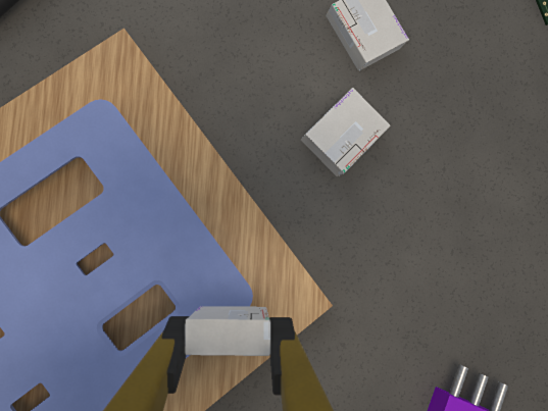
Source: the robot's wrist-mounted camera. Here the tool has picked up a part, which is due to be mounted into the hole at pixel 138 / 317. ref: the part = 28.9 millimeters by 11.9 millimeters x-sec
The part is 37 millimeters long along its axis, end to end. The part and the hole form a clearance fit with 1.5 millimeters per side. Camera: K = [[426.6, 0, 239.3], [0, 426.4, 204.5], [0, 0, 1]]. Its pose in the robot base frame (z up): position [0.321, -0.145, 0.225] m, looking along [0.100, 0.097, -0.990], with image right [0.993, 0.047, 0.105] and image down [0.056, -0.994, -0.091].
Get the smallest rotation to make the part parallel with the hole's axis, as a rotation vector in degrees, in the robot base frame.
[1, 8, 0]
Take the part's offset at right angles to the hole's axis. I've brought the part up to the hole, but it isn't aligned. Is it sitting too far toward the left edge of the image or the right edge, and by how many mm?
The right edge, 41.0 mm
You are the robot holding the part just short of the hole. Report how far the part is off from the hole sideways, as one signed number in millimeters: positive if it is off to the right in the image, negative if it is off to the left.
+41.0 mm
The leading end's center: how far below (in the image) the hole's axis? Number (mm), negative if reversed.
-0.6
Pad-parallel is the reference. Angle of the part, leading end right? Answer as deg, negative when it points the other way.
0.0
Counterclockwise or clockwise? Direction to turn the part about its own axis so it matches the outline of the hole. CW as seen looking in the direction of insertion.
Counterclockwise
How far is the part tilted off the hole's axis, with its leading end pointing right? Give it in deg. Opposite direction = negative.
7.7
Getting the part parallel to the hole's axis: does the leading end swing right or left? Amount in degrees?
Left, 7.7 degrees
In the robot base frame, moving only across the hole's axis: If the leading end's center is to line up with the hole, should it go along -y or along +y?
-y
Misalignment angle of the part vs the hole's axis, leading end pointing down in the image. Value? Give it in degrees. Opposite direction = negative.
1.4
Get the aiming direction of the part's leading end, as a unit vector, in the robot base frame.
[0.13, -0.02, -0.99]
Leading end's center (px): (232, 320)
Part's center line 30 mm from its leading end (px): (228, 333)
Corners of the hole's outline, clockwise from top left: (99, 327), (157, 282), (177, 308), (119, 353)
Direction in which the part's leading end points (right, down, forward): [0.03, 0.12, 0.99]
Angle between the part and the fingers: 17.5 degrees
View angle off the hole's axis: 11.6 degrees
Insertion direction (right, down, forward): [-0.11, 0.09, 0.99]
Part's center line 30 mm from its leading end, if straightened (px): (240, 335)
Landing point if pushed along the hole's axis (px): (229, 314)
